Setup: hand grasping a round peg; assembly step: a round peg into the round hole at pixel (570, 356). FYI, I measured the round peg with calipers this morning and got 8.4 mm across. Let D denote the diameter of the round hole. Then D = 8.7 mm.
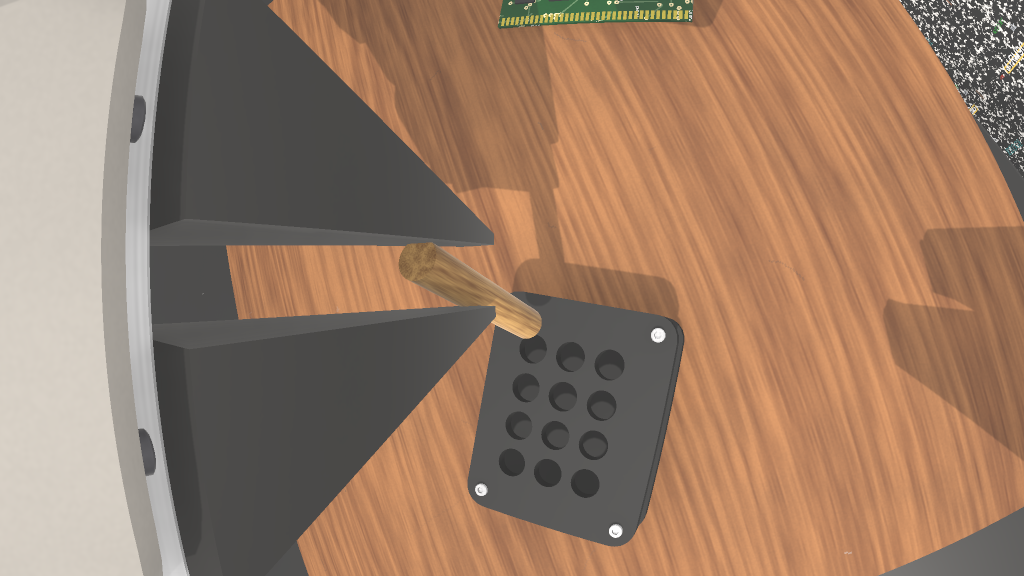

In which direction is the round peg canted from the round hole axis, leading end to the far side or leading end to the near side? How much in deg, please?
0°
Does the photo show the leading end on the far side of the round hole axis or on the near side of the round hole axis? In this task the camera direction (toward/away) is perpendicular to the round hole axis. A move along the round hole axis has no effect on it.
Far side
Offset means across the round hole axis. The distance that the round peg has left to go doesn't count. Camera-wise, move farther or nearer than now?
Nearer
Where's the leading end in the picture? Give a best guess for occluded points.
(527, 323)
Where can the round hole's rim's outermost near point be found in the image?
(584, 357)
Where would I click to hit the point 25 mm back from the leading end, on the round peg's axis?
(486, 299)
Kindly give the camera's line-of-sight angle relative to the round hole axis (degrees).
18°
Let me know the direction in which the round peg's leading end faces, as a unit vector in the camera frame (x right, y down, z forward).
[0.40, 0.28, 0.87]
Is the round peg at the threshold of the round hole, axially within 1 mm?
No
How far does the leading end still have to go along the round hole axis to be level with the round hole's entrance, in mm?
13.5 mm
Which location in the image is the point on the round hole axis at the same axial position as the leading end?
(554, 358)
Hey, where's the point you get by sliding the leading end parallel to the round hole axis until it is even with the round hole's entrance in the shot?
(544, 324)
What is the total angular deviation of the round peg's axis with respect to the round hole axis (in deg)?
11°
